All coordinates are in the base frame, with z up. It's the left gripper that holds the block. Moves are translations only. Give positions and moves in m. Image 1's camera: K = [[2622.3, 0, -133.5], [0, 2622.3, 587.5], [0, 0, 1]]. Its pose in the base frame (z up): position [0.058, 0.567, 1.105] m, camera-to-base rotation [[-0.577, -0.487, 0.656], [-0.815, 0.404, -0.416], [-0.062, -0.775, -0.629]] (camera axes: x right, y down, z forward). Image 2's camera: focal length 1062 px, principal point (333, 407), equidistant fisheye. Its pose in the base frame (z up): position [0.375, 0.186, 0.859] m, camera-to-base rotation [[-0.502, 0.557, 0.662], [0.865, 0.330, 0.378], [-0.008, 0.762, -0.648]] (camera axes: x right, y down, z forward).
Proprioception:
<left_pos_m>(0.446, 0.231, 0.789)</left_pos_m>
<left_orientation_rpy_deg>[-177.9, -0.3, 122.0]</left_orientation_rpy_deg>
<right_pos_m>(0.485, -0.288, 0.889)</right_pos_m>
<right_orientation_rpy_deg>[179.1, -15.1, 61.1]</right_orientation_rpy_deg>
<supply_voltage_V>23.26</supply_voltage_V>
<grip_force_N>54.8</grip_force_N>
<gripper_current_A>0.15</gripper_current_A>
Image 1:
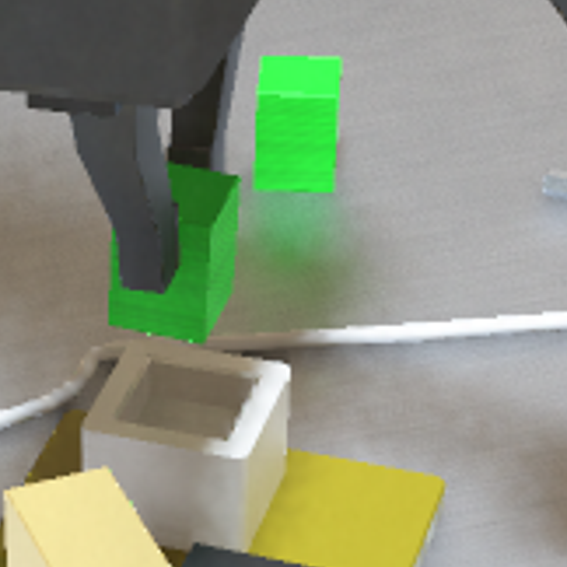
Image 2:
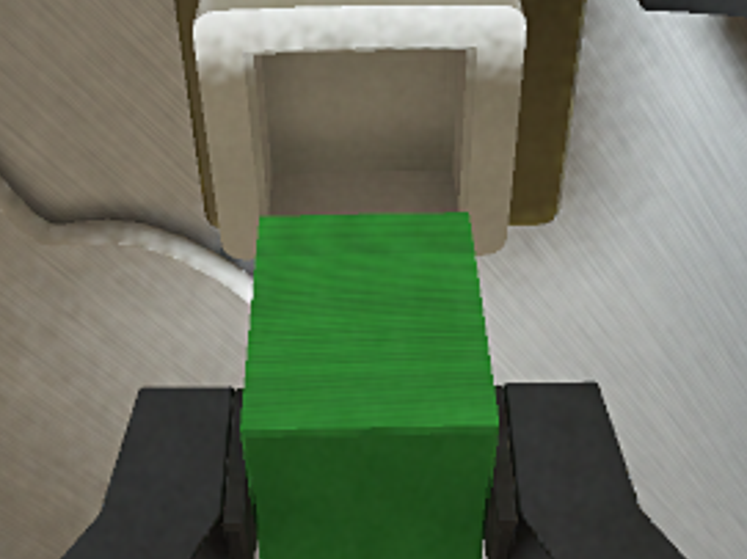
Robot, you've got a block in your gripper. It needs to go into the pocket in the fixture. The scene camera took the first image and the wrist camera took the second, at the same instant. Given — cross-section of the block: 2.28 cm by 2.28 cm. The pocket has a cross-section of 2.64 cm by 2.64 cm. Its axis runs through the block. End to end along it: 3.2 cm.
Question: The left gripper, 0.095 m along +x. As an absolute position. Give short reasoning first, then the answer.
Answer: Now at (0.446, 0.231, 0.789)
Move by (0.095, 0.000, 0.000)
x: 0.446 + 0.095 = 0.541
y: 0.231 + 0.000 = 0.231
z: 0.789 + 0.000 = 0.789
Answer: (0.541, 0.231, 0.789)
